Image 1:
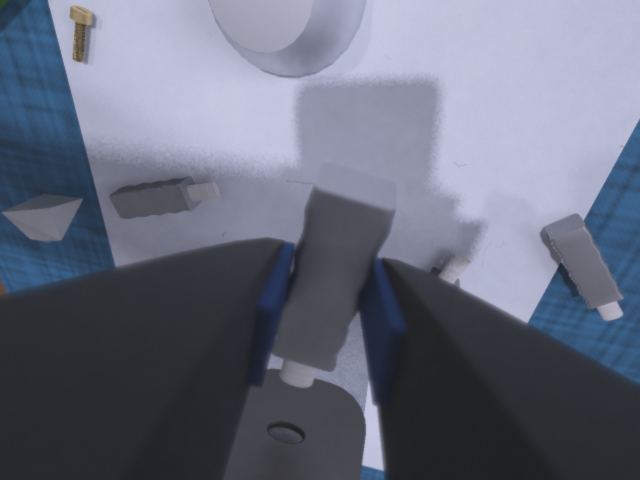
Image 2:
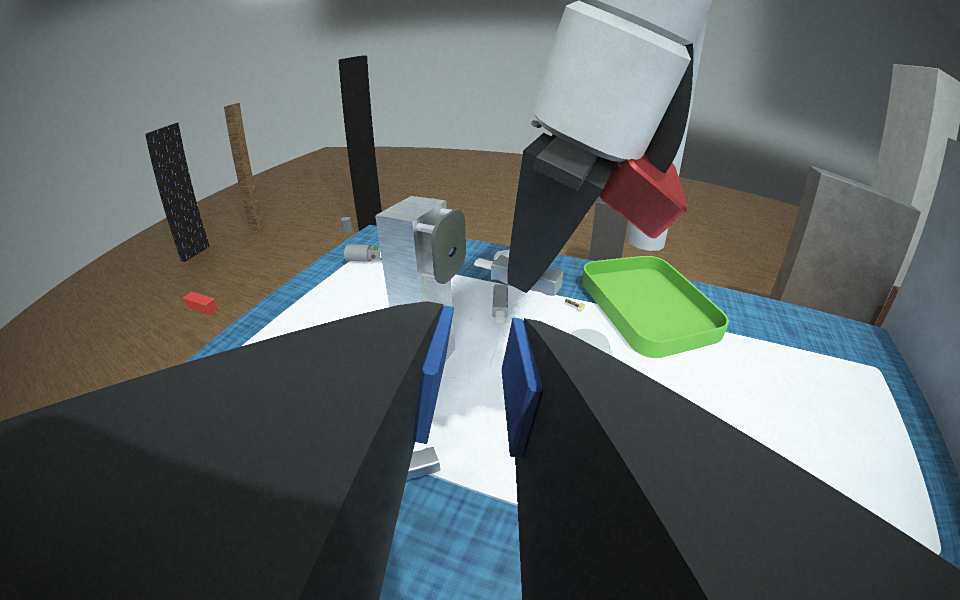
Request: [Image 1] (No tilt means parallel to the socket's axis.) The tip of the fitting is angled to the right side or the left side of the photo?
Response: It is angled to the left side.

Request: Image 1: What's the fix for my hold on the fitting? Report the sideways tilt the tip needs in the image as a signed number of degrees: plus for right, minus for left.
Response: 4°

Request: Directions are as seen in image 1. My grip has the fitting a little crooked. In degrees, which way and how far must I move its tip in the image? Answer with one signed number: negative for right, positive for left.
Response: -4°

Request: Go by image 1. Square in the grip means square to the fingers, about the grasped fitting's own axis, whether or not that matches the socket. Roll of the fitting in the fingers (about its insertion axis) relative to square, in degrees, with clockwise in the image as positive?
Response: 6°

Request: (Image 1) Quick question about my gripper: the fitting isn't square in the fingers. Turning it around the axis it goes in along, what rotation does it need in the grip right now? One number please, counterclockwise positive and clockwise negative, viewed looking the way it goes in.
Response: 6°

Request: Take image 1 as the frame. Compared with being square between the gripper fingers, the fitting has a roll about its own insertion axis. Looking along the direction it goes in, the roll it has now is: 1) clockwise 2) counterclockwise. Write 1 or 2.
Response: 1

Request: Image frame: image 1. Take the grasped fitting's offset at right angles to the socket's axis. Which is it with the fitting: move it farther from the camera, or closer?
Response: Move it closer to the camera, 3.8 mm.
